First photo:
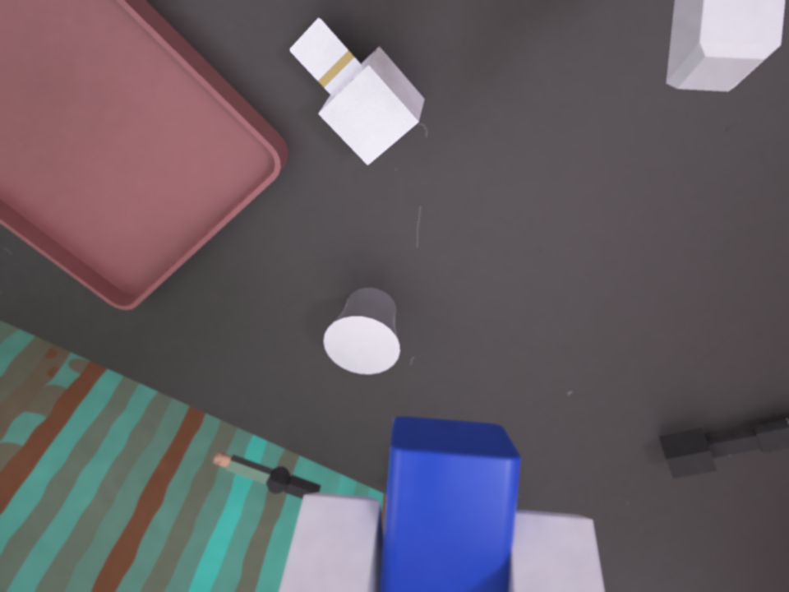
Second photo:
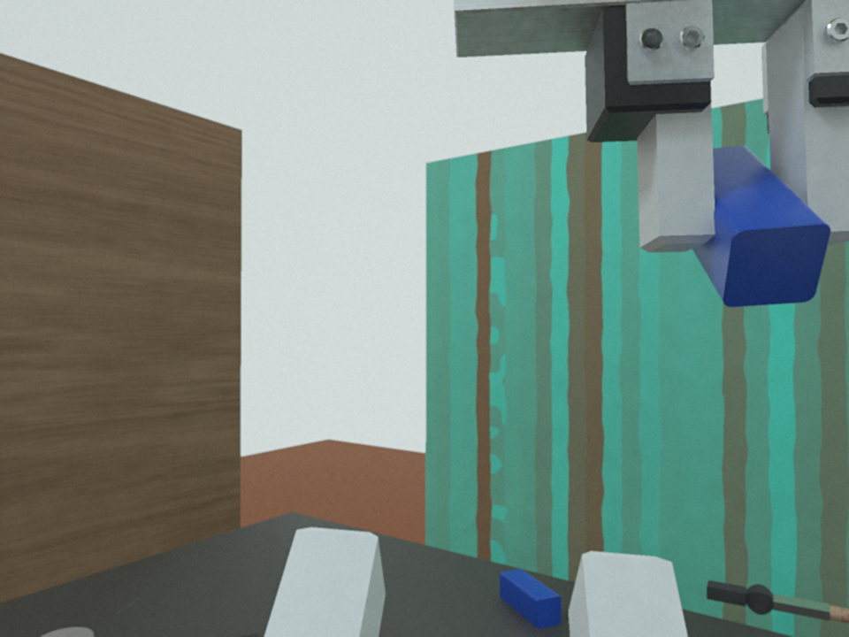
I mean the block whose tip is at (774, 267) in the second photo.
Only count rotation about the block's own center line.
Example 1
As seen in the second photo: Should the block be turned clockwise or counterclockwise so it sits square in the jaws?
clockwise
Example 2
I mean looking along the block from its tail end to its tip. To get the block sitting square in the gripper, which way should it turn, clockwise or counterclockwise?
counterclockwise
